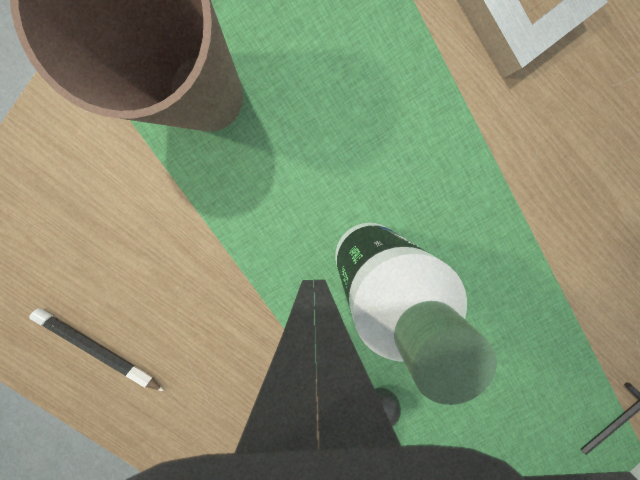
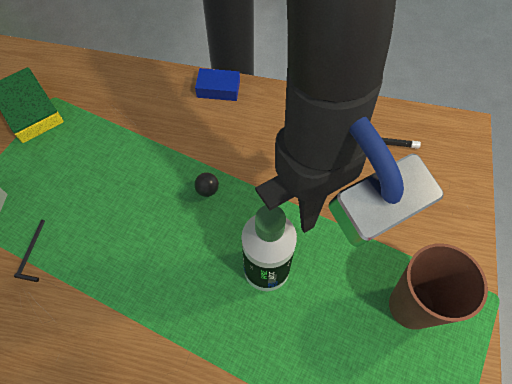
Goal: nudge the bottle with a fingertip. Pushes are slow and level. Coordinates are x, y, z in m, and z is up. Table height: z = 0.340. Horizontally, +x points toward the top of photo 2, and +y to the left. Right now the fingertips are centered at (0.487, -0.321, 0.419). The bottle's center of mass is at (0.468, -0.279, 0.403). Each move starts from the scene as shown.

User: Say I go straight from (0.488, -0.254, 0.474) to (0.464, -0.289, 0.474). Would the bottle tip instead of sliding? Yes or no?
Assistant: Yes

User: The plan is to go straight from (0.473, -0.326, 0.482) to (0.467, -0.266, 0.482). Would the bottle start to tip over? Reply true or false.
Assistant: true

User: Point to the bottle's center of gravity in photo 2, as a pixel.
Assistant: (268, 251)

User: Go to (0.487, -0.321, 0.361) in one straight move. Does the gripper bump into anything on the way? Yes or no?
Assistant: Yes

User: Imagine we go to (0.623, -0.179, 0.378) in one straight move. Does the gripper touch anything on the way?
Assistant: No.

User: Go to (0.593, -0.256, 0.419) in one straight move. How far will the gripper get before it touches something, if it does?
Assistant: All the way

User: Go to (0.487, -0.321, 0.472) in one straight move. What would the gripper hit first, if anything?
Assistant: Nothing
